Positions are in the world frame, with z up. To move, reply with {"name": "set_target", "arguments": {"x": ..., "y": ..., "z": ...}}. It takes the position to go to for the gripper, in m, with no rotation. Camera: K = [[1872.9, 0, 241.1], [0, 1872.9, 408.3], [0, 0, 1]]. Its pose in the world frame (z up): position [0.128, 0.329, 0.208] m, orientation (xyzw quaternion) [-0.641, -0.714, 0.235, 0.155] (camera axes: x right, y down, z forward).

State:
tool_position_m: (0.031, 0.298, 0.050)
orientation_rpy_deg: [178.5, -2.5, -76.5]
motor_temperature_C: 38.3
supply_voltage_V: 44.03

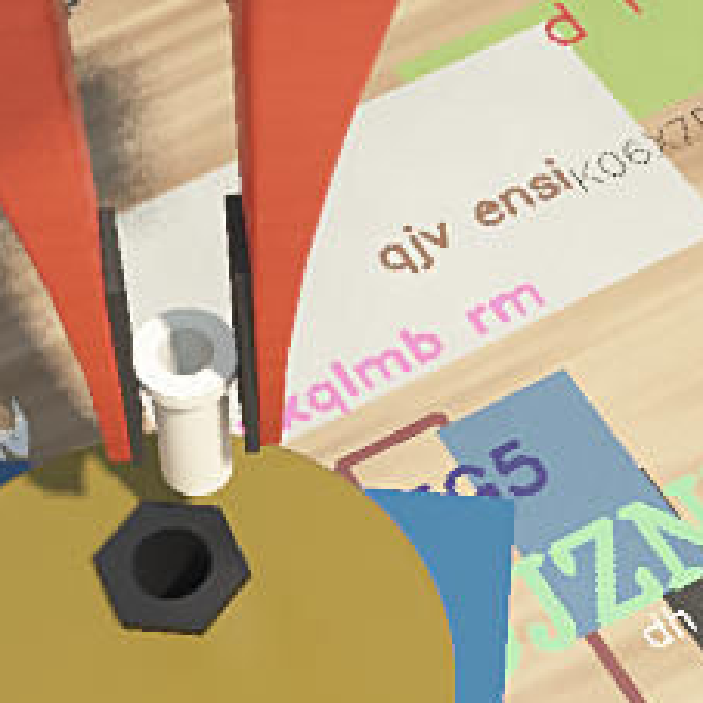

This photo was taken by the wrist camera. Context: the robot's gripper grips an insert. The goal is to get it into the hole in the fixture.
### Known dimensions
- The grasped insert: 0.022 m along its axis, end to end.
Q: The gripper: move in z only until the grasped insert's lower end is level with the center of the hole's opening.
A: {"name": "set_target", "arguments": {"x": 0.031, "y": 0.298, "z": 0.041}}

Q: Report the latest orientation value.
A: [178.5, -2.5, -76.5]
